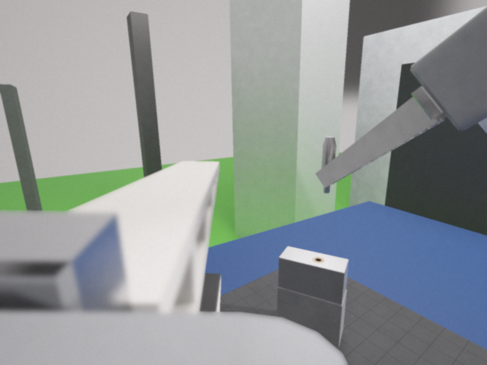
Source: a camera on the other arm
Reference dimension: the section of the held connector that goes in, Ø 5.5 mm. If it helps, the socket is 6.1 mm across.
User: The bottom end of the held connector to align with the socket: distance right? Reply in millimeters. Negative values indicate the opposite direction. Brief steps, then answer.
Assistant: Tip at (326, 193), socket at (318, 259)
Gap along the axis ≈ 67.1 mm
Pushed straight in, it lands at (322, 261)
Its miss has a component of 3.8 px right
Scale that way ≈ 1.1 px/mm
Offset = 3.8 / 1.1 = 3.5 mm
Final answer: -3.5

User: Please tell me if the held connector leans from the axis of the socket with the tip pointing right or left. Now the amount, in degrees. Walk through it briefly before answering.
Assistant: Tip at (326, 193)
30 mm back along its center line: (328, 159)
If it were straight, that would be at (328, 159)
The difference has a component of 0.1 px right
At about 1.21 px/mm, that's 0.1 / 1.21 = 0.1 mm
Its top leans asin(0.1 / 30) = 0° that way
Final answer: 0°
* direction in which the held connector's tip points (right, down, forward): [0.00, 0.97, 0.24]
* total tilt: 1°
